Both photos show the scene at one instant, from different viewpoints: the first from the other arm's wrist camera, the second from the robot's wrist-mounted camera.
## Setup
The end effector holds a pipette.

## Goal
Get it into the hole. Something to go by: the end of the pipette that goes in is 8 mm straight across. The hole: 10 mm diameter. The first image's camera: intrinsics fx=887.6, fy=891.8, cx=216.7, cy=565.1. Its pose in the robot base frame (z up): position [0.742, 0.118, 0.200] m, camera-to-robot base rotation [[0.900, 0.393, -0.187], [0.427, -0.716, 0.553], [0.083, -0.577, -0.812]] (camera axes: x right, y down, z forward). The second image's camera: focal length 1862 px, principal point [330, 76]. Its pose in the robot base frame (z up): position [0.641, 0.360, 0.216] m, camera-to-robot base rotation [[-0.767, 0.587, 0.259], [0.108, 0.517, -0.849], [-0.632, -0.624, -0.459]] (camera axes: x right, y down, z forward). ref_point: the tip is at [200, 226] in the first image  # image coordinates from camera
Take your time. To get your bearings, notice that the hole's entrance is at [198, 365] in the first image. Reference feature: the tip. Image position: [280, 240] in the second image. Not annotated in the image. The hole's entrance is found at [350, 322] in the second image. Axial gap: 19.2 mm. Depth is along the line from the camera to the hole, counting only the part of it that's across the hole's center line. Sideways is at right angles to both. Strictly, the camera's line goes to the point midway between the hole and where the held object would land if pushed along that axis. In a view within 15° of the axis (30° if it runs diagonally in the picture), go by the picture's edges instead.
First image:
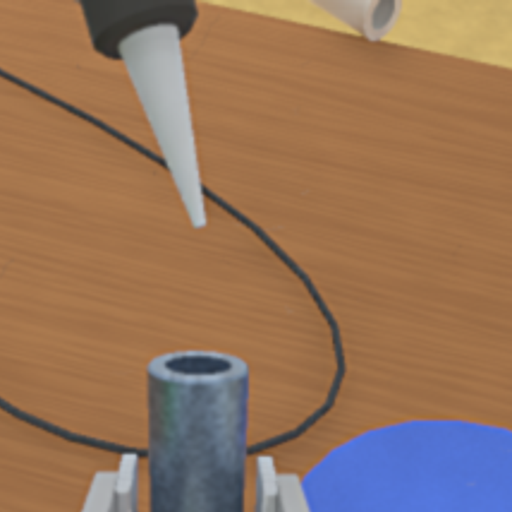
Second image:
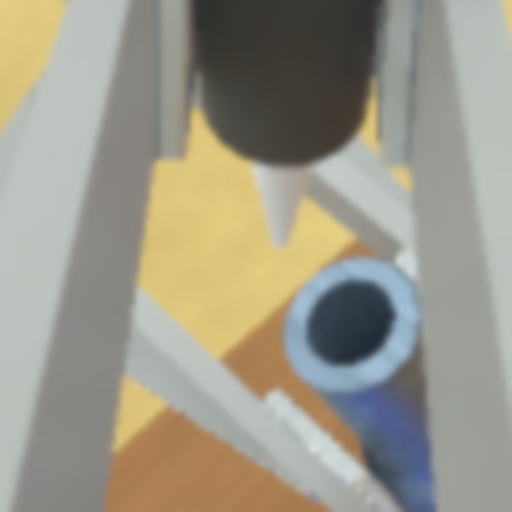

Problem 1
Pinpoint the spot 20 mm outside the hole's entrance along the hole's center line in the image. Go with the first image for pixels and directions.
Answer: [199, 220]
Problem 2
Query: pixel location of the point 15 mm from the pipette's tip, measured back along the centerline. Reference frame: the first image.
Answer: [167, 110]
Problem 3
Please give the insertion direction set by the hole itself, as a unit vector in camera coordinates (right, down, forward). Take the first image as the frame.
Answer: [-0.02, 0.87, 0.49]
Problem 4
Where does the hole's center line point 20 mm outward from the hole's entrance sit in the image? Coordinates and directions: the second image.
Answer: [277, 235]
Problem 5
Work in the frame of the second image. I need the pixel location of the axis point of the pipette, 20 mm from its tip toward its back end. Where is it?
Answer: [283, 126]
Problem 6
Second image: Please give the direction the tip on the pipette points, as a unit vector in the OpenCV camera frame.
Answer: [-0.04, 0.56, 0.82]
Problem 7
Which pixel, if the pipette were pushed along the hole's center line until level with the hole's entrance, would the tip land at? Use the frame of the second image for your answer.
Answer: [350, 323]
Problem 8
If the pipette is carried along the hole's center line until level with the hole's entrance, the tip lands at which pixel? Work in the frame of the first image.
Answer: [198, 364]
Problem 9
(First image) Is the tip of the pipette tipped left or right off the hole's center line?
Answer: right
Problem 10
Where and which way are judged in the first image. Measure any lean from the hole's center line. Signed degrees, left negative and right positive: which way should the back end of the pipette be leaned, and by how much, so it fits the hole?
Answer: +17°
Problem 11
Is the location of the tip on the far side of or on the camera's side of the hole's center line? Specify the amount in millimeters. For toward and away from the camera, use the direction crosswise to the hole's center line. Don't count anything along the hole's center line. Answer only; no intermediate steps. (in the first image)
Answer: 0 mm
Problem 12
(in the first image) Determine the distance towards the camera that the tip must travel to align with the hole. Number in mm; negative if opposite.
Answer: 0
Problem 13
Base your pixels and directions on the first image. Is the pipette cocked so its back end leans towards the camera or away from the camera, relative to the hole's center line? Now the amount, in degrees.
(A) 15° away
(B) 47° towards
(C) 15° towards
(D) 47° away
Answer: A
